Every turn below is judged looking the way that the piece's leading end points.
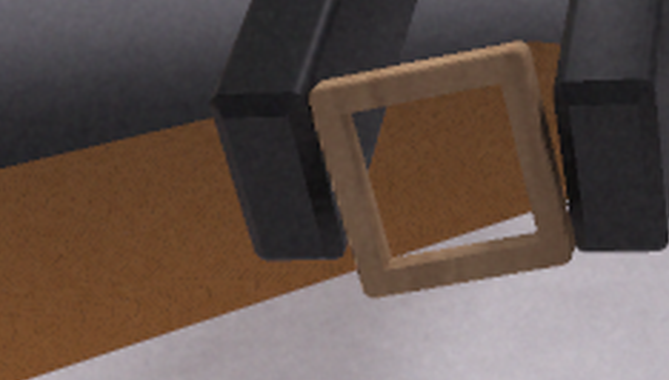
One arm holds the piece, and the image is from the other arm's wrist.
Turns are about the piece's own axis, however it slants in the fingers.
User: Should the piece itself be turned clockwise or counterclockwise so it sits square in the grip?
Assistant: counterclockwise
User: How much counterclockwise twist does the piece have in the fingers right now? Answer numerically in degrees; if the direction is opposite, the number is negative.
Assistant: -9
